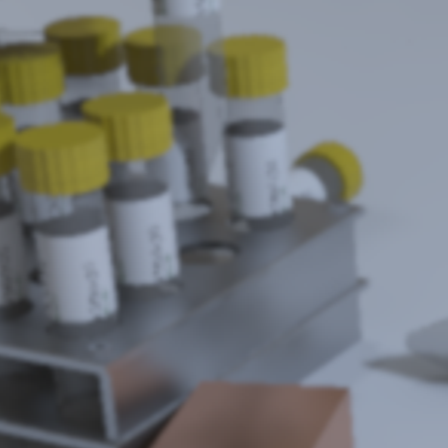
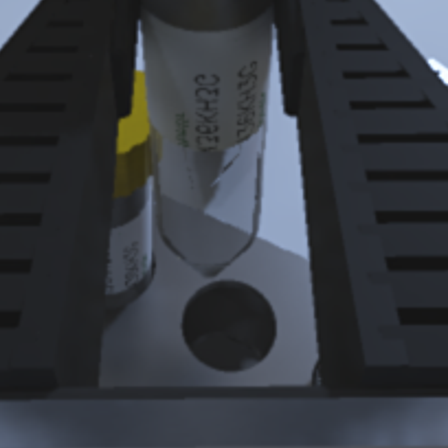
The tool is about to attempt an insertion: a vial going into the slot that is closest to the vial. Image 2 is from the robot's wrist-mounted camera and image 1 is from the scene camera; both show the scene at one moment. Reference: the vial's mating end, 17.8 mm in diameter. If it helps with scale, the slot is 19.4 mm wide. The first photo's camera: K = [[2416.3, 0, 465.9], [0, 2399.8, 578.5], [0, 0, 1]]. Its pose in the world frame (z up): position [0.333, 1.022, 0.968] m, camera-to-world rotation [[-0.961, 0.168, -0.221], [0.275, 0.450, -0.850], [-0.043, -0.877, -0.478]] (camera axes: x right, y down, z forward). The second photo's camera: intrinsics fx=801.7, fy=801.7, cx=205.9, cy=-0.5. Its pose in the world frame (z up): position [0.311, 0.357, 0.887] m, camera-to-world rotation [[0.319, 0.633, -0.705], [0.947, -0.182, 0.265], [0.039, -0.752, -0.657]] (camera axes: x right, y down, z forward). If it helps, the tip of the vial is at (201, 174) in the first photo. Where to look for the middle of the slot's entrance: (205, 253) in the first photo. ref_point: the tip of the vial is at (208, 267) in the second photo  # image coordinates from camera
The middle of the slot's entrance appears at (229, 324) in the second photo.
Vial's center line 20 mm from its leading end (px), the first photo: (194, 103)
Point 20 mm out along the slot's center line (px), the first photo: (198, 184)
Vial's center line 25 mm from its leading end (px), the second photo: (208, 186)
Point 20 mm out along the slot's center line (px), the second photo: (235, 271)
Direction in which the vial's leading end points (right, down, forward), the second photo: [0.01, 0.75, 0.66]
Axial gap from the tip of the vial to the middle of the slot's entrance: 21 mm
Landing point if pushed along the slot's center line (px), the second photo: (204, 322)
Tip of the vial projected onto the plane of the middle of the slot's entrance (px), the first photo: (208, 246)

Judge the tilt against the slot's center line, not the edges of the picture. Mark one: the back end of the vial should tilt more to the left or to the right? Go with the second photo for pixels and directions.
right

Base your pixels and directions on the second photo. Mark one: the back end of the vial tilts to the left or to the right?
left
